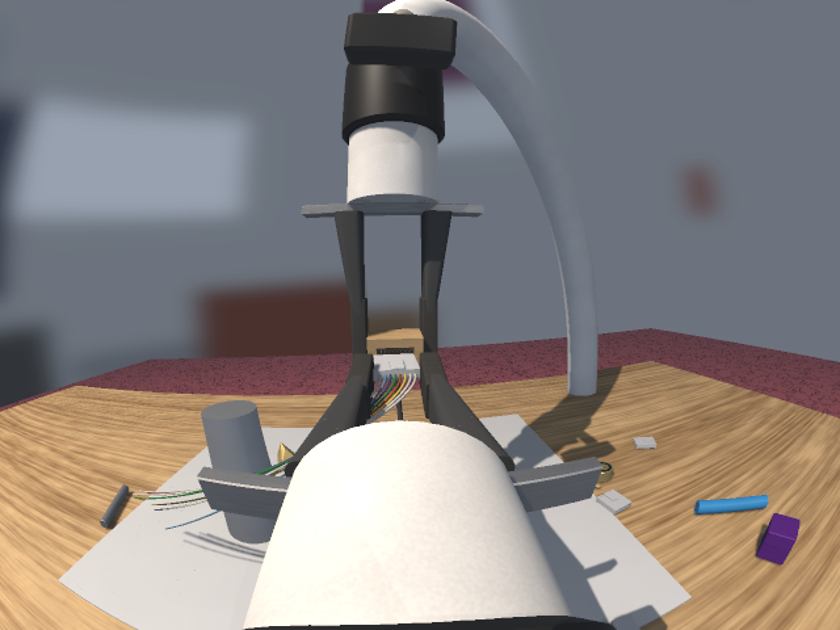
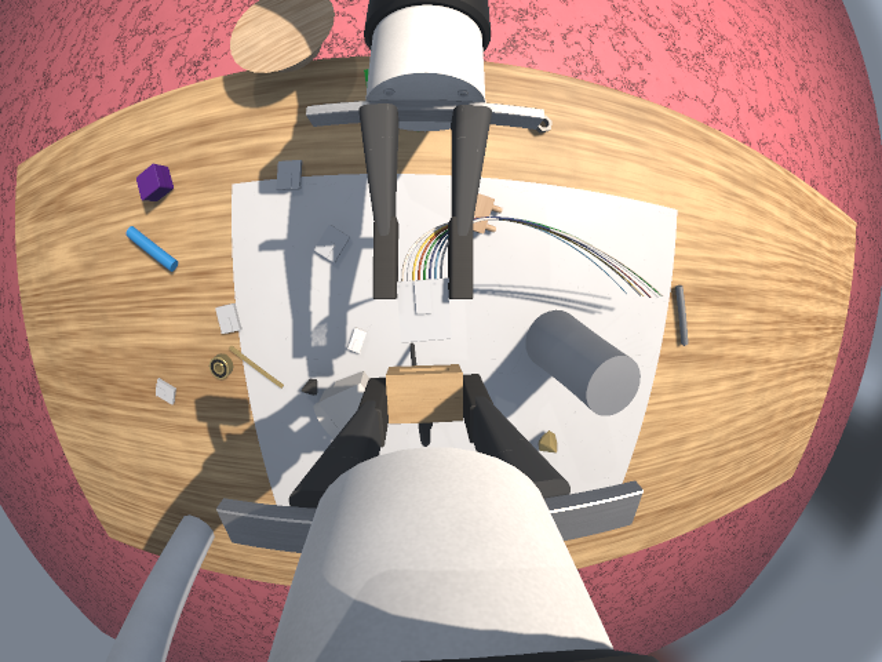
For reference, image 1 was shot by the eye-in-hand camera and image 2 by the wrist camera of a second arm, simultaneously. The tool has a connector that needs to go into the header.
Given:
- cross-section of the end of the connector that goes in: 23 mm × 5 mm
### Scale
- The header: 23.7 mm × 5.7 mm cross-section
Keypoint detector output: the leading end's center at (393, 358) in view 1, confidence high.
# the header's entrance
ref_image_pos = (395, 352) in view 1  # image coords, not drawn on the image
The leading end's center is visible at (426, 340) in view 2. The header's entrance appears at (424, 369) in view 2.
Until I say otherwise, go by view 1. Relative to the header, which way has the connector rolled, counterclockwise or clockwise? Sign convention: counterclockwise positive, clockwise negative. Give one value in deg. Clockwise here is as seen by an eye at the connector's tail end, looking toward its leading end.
0
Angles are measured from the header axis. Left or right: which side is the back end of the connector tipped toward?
Right
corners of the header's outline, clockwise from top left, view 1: (376, 348), (414, 347), (414, 355), (376, 357)
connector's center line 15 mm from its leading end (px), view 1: (395, 366)
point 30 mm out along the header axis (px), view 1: (397, 370)
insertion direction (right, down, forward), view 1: [-0.11, -0.21, 0.97]
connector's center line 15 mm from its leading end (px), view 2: (423, 307)
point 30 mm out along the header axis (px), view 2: (421, 306)
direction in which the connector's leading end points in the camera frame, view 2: [0.07, 0.98, 0.17]
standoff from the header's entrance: 0.0144 m
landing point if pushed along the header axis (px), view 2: (427, 370)
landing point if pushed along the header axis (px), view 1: (392, 350)
